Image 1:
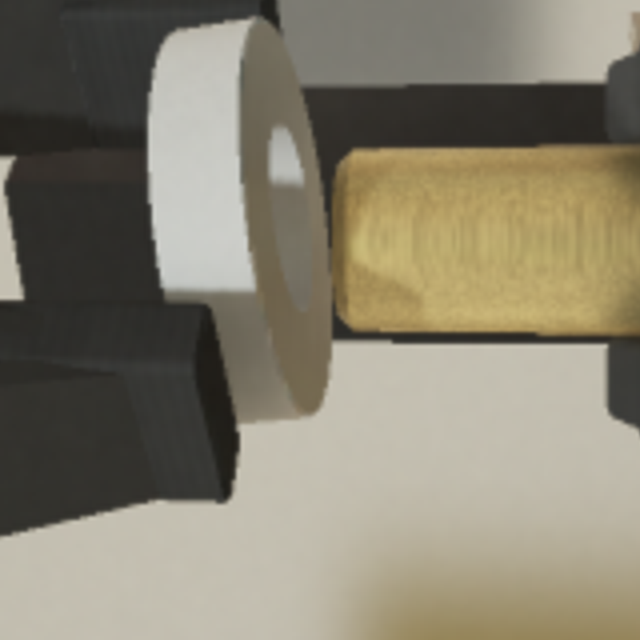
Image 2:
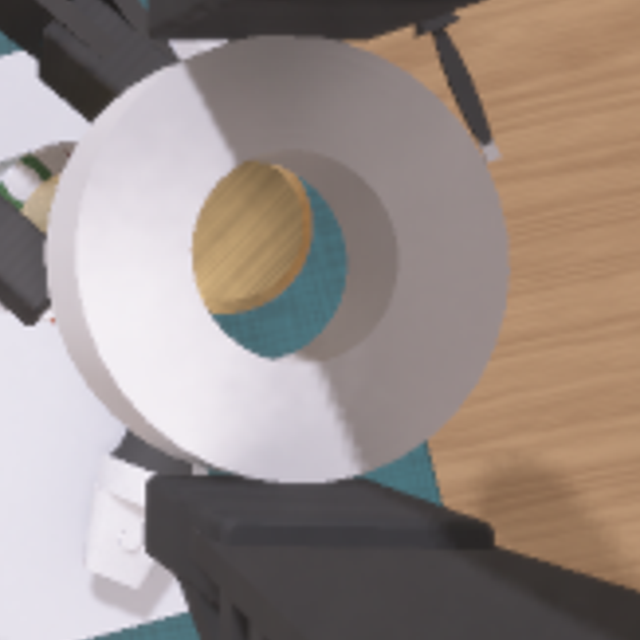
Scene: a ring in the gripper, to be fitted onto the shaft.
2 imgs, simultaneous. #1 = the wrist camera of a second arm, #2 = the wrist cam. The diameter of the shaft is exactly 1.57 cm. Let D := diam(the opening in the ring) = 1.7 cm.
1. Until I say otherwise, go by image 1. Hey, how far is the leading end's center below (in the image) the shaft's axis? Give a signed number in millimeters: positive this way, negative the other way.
-2.0
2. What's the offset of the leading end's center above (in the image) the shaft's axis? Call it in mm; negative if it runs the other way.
2.0
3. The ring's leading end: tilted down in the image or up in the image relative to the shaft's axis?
up
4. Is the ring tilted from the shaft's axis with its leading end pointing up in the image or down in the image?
up
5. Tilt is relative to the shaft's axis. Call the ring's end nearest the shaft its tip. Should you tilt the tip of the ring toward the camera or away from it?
away
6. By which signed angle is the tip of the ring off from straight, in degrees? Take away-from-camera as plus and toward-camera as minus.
-3°
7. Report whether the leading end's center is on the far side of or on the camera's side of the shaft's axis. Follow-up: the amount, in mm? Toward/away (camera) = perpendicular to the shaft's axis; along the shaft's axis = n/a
2.4 mm to the far side
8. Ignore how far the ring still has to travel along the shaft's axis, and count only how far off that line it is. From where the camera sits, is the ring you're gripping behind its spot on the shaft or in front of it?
Behind
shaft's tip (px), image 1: (340, 240)
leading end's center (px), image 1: (292, 217)
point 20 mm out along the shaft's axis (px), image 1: (117, 240)
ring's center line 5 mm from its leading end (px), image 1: (237, 224)
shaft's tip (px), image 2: (227, 225)
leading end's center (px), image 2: (250, 261)
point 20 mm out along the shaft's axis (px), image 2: (319, 219)
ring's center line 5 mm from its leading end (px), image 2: (279, 258)
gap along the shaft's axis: 4.6 mm
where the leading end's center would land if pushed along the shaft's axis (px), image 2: (231, 260)
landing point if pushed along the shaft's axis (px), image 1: (343, 217)
